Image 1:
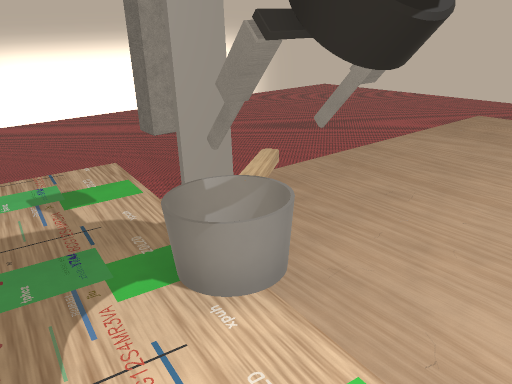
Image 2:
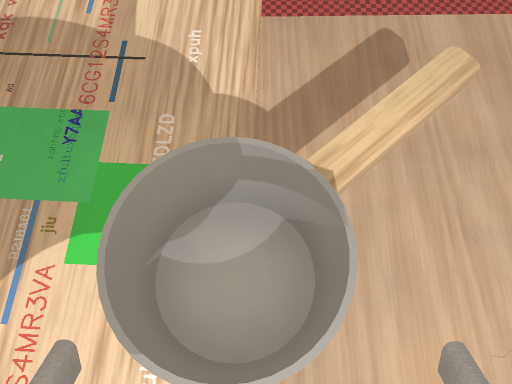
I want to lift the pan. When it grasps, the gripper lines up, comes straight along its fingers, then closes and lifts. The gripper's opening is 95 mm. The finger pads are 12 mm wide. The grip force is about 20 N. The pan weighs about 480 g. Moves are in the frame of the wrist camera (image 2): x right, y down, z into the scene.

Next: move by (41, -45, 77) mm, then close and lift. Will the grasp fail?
Yes

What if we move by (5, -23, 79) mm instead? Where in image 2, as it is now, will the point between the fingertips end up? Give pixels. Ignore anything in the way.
(267, 236)

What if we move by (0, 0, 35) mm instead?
(258, 316)
